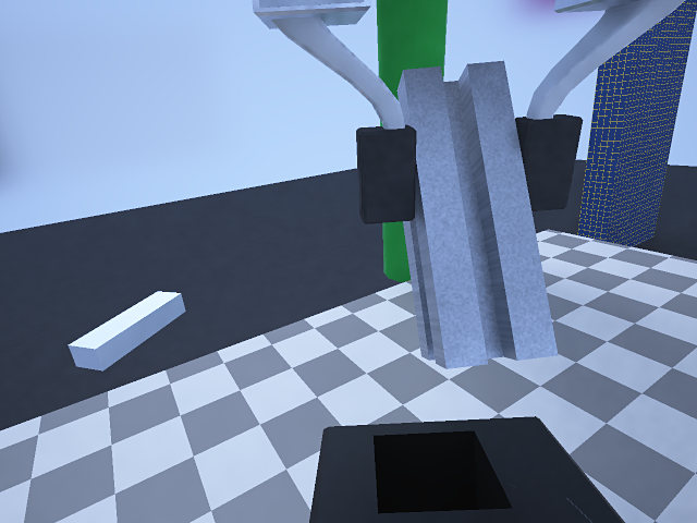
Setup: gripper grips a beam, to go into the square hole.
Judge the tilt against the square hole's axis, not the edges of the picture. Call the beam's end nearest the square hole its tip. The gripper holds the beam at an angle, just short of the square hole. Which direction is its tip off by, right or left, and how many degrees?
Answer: Right, 6 degrees

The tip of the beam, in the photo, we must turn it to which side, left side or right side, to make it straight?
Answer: left

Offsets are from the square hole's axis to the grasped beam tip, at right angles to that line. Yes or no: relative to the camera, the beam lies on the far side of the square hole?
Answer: Yes

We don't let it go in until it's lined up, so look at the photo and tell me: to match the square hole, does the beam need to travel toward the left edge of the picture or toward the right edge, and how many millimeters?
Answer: Toward the left edge, 10 mm

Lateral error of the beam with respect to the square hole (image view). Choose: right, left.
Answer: Right

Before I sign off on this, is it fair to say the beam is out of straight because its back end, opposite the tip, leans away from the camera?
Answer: Yes

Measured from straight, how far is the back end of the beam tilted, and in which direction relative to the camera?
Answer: 15°, away from the camera

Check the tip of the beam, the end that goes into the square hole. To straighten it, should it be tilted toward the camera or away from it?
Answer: Away from it
